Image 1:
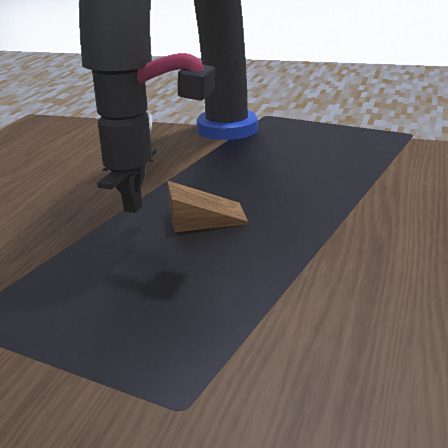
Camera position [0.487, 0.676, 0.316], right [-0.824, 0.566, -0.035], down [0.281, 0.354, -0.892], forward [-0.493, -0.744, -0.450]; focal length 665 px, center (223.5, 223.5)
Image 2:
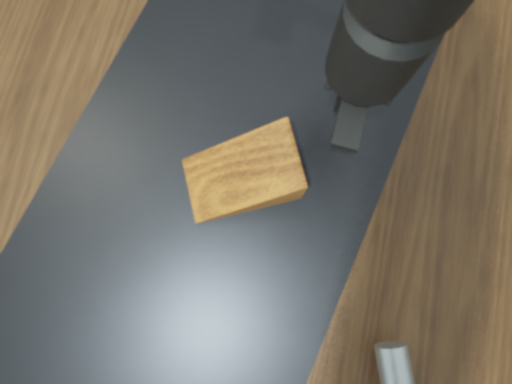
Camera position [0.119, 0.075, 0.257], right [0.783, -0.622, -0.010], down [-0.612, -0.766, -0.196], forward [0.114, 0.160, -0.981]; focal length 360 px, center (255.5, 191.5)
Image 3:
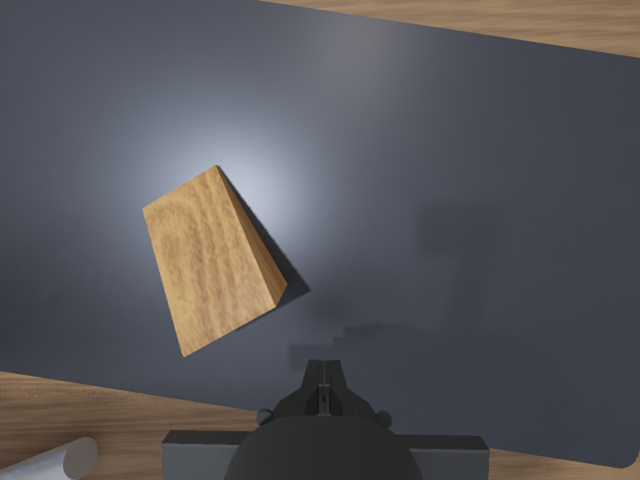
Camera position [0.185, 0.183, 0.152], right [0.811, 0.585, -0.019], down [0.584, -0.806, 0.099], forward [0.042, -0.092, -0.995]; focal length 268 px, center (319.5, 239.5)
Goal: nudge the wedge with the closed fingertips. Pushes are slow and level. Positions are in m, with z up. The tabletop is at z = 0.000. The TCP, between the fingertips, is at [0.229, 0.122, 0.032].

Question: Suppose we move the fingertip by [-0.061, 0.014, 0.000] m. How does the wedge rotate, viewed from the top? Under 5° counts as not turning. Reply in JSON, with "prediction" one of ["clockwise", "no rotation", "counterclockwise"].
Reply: {"prediction": "counterclockwise"}
